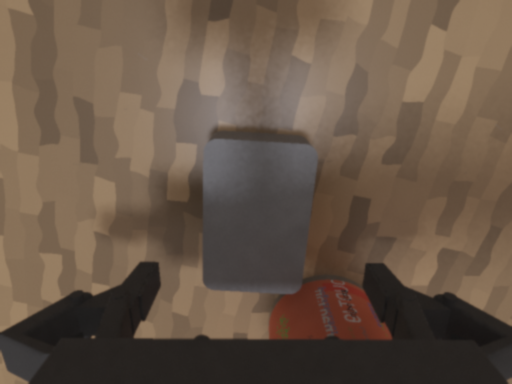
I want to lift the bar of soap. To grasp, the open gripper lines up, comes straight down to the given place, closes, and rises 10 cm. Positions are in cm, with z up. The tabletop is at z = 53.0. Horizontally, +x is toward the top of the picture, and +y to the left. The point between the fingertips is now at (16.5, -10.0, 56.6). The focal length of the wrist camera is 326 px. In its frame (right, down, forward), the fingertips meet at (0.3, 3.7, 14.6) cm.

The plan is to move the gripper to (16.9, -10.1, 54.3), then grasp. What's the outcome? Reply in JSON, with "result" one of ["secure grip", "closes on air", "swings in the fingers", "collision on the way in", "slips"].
{"result": "secure grip"}

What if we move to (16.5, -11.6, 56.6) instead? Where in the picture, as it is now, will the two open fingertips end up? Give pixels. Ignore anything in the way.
(196, 273) and (399, 274)

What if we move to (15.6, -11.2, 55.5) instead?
(193, 276) and (379, 277)
